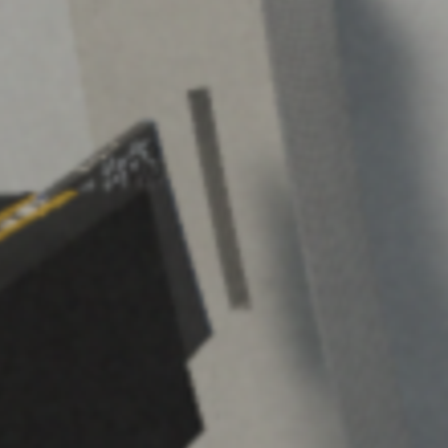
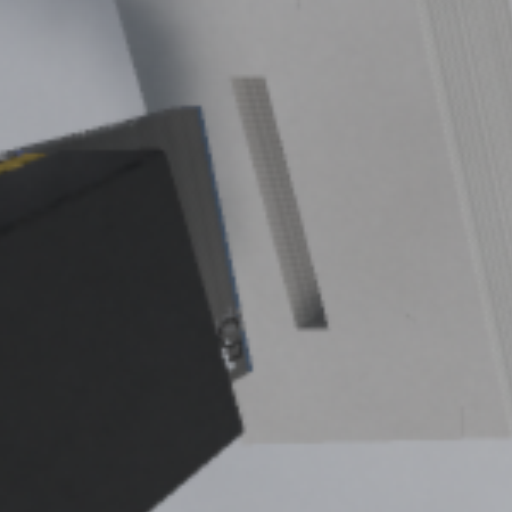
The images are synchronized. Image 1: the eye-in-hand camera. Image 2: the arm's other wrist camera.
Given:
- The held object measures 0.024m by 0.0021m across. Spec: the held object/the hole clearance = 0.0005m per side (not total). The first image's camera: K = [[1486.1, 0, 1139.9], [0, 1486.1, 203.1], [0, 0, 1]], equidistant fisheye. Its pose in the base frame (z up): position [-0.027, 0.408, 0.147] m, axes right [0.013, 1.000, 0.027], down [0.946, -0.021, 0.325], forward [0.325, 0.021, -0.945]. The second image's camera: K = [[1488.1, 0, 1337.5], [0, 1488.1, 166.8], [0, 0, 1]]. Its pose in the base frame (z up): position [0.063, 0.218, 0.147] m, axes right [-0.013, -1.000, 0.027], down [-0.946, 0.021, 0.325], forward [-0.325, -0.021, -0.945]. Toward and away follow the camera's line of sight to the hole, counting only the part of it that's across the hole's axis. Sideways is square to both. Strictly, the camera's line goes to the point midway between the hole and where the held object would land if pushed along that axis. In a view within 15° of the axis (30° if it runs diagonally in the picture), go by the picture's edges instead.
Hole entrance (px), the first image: (218, 202)
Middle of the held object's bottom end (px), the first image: (177, 230)
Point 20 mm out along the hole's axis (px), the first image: (116, 270)
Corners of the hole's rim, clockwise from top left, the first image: (186, 89), (209, 87), (252, 311), (230, 310)
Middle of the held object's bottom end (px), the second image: (217, 241)
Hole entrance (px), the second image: (280, 206)
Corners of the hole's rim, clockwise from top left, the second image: (229, 77), (264, 76), (329, 329), (296, 329)
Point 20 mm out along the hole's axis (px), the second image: (119, 294)
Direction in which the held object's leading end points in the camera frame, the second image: [-0.04, -0.23, 0.97]
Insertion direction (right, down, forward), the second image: [-0.03, -0.32, 0.95]
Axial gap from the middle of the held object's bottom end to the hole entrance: 9 mm
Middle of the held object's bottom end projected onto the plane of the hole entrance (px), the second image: (280, 206)
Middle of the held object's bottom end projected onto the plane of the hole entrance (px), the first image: (218, 202)

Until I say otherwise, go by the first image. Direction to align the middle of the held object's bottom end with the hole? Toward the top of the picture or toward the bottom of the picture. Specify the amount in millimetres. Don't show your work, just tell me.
0 mm

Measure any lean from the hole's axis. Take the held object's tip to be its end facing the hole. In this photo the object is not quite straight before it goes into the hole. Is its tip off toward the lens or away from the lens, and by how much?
Toward the lens, 2.9°

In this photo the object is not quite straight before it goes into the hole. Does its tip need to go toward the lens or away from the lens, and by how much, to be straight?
Away from the lens, 2.9°

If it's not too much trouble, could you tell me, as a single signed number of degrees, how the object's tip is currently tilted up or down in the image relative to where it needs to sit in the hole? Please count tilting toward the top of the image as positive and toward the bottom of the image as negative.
+5.0°

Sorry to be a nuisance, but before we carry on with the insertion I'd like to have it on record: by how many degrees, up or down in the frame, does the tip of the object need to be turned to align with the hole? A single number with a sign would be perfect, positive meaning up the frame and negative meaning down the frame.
-5.0°

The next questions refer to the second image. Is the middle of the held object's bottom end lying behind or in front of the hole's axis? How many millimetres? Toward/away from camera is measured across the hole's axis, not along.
0 mm
